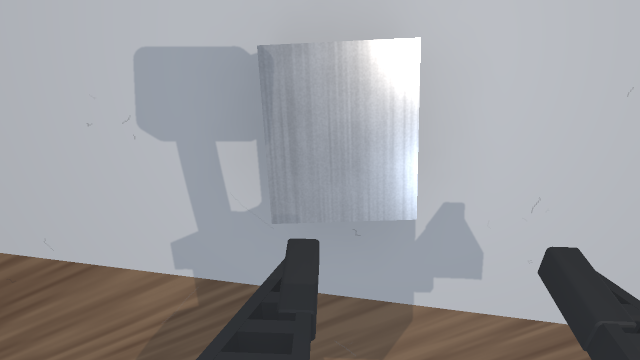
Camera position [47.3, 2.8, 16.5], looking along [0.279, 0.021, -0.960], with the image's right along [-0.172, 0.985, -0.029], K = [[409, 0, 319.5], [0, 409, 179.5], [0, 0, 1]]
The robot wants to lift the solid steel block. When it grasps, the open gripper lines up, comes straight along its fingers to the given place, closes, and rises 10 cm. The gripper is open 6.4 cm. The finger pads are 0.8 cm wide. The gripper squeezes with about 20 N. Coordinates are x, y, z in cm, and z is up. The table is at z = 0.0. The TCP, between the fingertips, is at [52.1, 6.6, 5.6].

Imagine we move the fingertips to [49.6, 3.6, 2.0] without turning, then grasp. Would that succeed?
Yes

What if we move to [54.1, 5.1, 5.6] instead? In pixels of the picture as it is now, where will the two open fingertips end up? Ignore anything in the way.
[260, 302] and [472, 310]

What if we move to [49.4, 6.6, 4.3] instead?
[336, 153] and [547, 159]

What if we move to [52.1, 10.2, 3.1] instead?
[422, 238] and [606, 244]

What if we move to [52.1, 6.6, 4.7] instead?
[320, 239] and [526, 246]

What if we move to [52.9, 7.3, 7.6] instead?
[339, 320] and [599, 329]

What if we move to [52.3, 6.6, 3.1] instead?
[320, 224] and [504, 230]
